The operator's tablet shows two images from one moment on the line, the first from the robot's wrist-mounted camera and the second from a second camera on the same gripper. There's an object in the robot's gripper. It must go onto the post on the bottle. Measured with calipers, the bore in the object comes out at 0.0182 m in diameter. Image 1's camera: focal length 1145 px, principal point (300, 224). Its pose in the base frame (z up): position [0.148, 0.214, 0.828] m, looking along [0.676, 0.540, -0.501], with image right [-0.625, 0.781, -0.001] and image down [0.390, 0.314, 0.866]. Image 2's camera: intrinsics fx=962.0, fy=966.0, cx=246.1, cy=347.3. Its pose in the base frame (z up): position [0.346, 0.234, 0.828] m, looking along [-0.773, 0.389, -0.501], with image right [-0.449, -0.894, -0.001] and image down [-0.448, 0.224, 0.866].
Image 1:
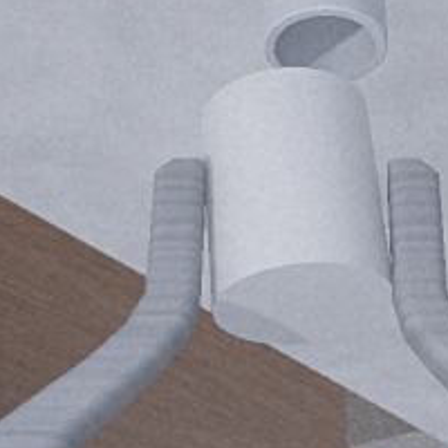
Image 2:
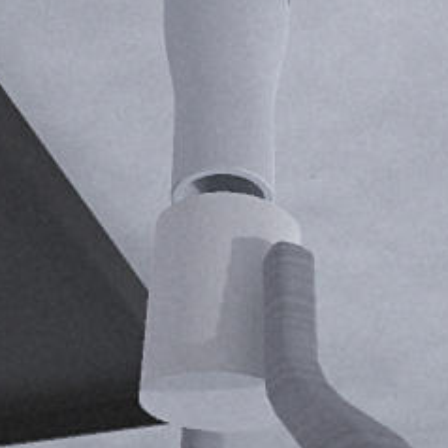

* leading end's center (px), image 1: (284, 117)
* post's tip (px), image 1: (325, 49)
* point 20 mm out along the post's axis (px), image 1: (326, 175)
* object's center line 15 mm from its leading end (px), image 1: (294, 216)
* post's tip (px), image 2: (222, 202)
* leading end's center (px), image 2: (227, 232)
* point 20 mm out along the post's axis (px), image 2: (221, 308)
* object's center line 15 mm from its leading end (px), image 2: (222, 323)
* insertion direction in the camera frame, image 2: [0.00, -0.87, 0.50]
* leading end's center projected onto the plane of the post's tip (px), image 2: (228, 179)
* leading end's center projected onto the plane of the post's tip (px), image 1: (285, 55)

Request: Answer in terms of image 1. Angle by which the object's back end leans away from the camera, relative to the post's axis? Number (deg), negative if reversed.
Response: 0

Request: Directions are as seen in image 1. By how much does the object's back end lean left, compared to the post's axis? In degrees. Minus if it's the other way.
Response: -5

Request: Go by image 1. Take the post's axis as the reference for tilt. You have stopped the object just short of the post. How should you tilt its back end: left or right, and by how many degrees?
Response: Left, 5°

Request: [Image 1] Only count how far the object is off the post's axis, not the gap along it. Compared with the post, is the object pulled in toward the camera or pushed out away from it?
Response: Pushed out

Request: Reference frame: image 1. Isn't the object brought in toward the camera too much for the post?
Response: No

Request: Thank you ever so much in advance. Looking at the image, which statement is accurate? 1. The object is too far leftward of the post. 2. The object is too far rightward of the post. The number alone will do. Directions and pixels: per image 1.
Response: 1

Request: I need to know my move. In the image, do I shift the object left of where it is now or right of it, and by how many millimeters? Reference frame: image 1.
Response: Right of it, 5.3 mm
